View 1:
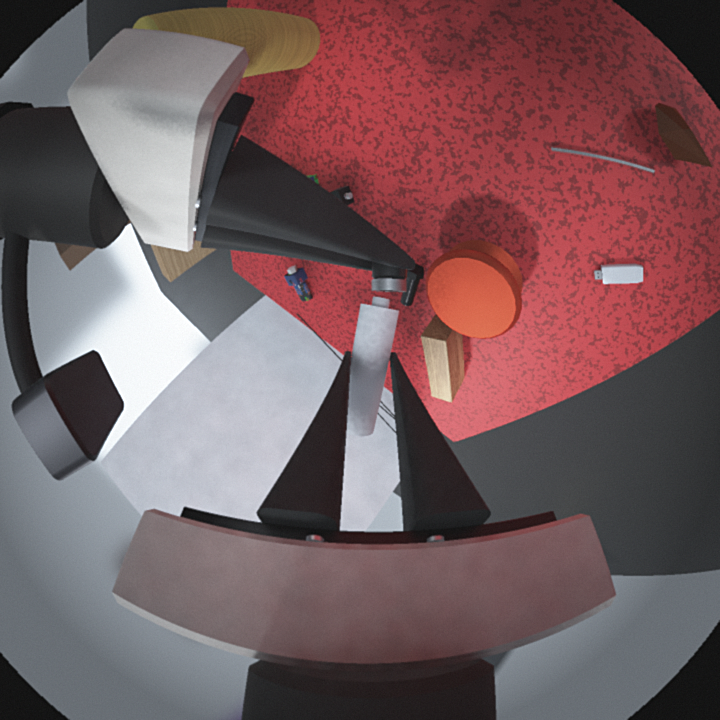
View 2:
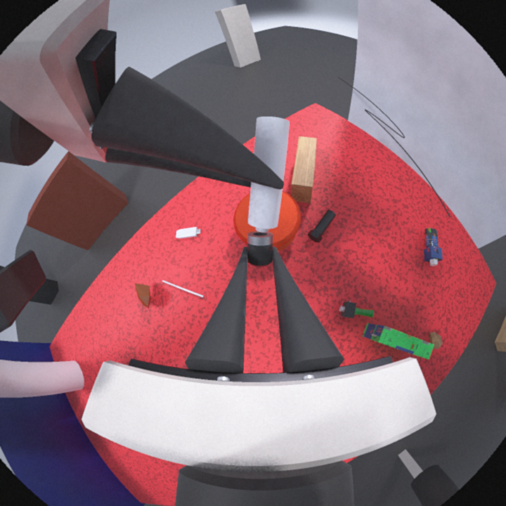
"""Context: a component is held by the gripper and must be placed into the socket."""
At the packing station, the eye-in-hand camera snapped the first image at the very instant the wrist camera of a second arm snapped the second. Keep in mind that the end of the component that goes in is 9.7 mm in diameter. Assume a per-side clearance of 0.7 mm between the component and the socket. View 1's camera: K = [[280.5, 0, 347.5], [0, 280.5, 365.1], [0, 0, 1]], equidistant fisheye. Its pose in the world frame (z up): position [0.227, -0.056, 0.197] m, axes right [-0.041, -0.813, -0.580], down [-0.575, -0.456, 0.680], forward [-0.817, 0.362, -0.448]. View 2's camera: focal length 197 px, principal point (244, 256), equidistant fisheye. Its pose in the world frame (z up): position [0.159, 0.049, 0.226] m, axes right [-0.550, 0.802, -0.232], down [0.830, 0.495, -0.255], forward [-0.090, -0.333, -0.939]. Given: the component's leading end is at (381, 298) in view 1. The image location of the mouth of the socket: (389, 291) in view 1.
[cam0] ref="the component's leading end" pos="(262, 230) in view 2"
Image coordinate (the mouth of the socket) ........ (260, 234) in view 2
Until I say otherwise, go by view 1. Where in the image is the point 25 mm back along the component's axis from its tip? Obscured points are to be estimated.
(373, 341)
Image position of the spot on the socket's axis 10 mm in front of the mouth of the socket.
(388, 308)
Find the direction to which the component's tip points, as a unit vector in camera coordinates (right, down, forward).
[0.17, -0.96, -0.22]
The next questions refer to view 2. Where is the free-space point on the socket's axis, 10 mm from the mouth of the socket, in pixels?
(260, 221)
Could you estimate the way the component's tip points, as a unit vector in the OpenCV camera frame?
[-0.07, 0.88, 0.47]
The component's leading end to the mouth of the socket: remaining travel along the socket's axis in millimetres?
4 mm
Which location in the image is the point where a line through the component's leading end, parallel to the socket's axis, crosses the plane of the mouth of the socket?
(261, 235)
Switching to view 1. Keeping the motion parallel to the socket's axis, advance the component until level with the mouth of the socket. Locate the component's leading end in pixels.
(381, 290)
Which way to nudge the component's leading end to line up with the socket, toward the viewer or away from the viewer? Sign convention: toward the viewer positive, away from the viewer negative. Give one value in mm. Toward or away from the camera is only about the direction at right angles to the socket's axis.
-2
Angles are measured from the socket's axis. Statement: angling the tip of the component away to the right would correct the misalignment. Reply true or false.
false
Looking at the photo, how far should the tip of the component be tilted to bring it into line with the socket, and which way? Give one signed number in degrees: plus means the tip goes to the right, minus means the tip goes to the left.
-9°
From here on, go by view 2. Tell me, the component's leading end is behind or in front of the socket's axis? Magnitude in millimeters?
In front, 4 mm
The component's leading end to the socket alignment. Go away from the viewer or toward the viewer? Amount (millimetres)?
Away, 4 mm
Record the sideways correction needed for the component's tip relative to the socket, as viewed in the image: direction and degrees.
Right, 6°
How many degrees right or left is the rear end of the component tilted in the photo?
6° right.
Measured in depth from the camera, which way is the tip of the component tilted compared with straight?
Away from the camera
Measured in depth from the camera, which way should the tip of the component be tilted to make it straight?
Toward the camera
